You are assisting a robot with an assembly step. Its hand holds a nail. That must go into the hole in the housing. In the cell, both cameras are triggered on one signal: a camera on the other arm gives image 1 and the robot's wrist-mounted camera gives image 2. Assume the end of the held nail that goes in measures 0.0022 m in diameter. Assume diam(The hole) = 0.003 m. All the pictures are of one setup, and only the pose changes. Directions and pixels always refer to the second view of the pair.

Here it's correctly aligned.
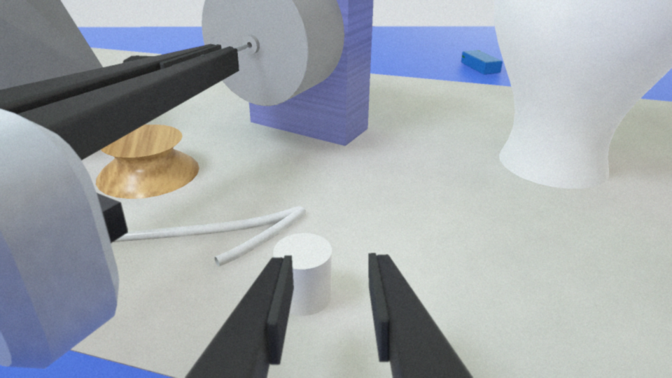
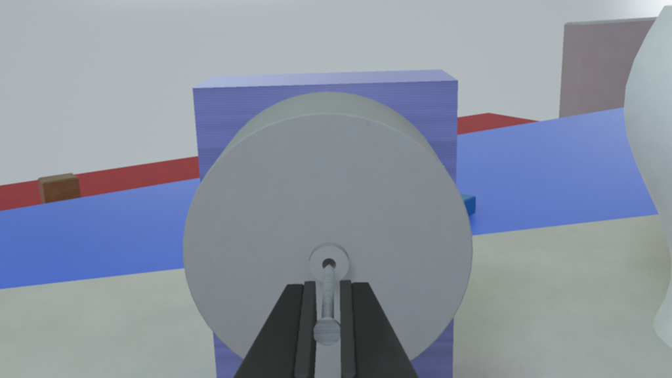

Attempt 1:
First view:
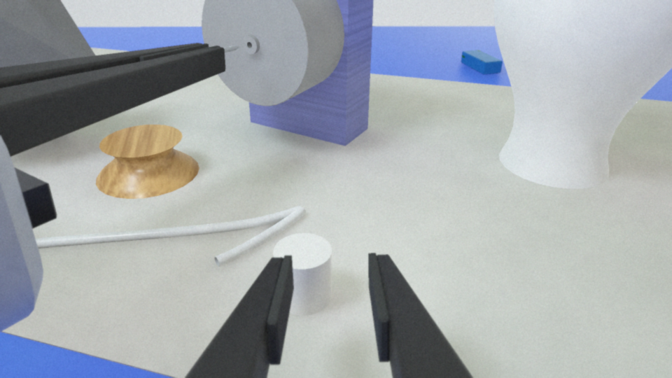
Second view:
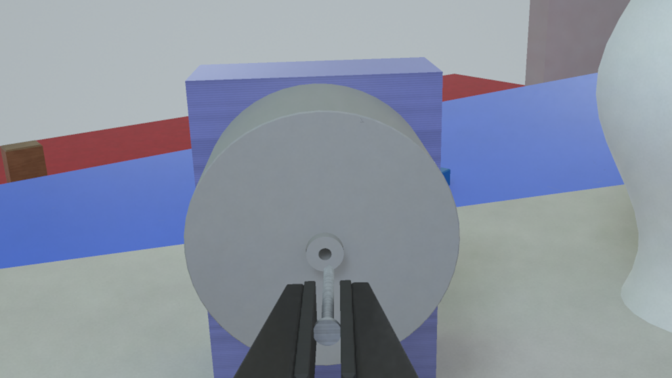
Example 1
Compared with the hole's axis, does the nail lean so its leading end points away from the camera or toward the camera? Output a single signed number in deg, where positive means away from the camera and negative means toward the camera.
3
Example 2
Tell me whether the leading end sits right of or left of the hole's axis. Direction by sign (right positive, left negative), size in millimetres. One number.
1
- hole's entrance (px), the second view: (325, 254)
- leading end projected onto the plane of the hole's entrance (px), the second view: (327, 249)
